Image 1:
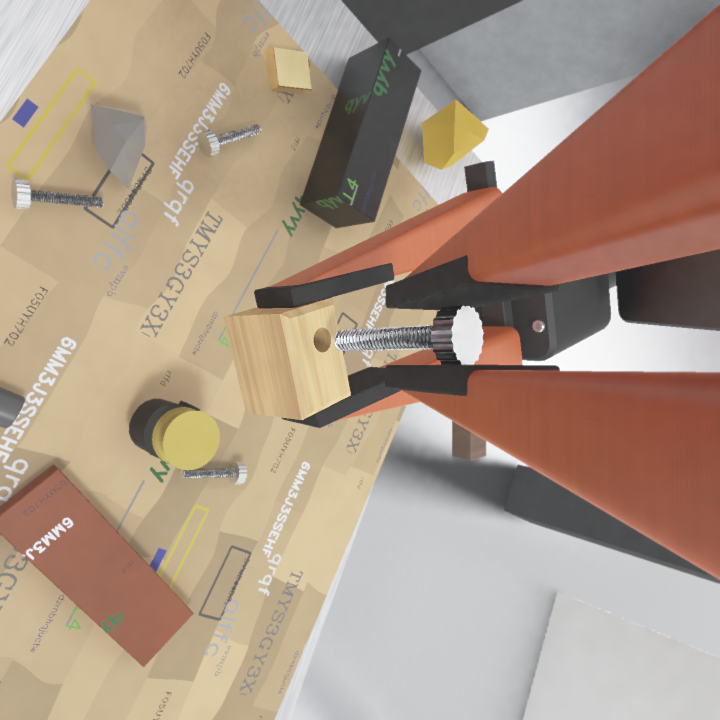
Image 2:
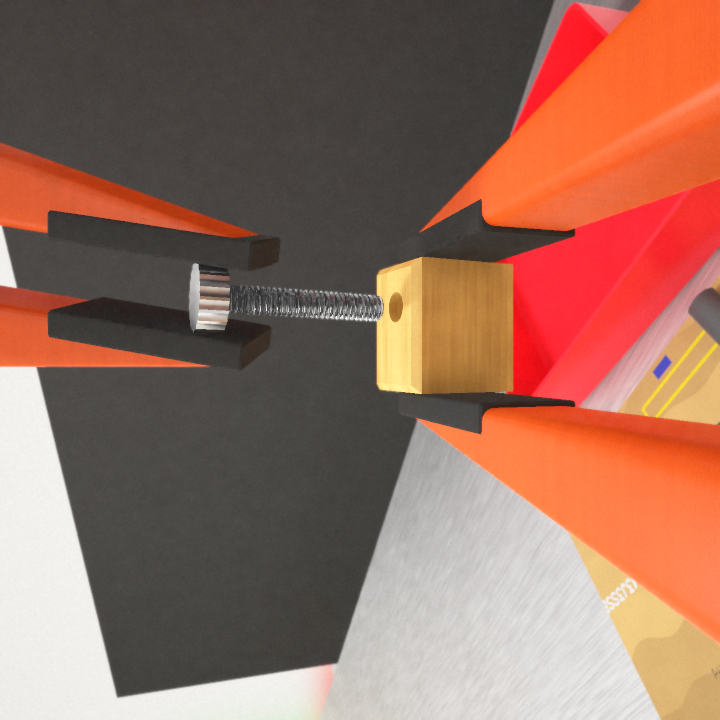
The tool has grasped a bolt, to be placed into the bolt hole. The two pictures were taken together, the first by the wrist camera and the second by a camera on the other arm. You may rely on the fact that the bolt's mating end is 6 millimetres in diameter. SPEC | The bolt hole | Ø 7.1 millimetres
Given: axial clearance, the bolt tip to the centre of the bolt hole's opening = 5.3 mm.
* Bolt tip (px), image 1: (340, 340)
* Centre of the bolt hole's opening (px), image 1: (322, 339)
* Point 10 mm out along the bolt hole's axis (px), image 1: (348, 339)
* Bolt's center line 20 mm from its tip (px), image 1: (397, 338)
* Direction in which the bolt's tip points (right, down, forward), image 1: [-0.75, 0.00, 0.66]
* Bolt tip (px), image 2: (378, 308)
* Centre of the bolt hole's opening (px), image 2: (395, 307)
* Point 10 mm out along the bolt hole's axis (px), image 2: (356, 305)
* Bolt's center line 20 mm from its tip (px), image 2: (294, 302)
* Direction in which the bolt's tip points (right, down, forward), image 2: [0.91, 0.02, 0.41]
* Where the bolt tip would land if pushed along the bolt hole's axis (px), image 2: (399, 309)
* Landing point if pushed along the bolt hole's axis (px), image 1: (327, 340)
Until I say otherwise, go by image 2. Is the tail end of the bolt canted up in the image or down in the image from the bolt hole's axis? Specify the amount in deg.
1° up
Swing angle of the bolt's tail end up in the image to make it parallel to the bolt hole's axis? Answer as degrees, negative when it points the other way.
-1
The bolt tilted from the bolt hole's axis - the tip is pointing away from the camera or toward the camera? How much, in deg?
0°
